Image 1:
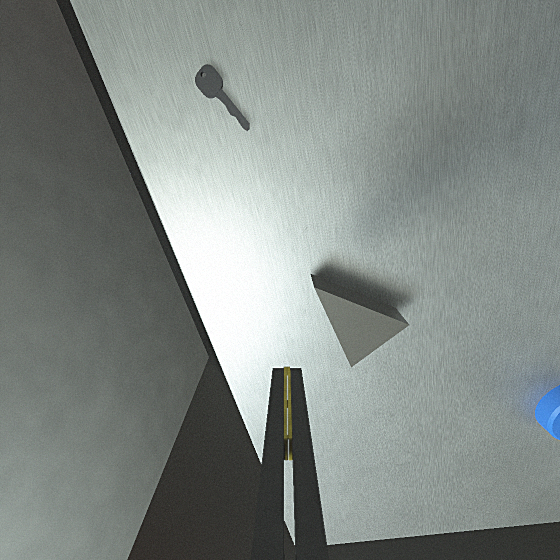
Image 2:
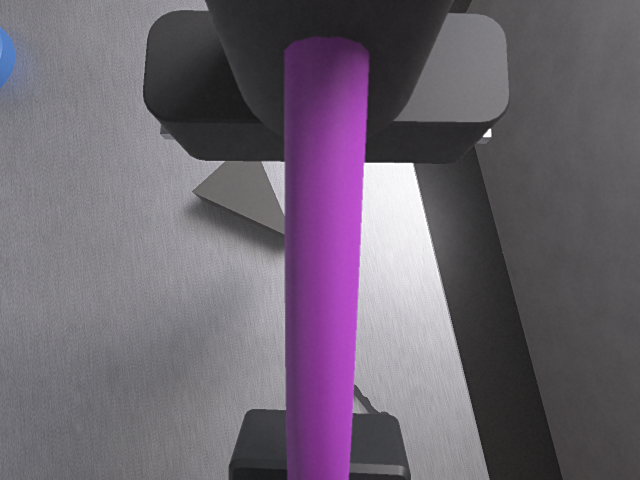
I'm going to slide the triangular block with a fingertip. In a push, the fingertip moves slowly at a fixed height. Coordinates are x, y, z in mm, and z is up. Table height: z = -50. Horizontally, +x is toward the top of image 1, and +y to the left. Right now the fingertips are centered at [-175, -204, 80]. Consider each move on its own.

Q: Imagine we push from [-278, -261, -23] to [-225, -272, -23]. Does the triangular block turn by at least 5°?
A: Yes

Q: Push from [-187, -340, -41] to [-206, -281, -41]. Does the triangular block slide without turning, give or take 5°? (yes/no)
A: no

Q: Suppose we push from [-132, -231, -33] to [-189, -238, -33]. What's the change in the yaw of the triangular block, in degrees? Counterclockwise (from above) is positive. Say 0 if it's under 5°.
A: 25
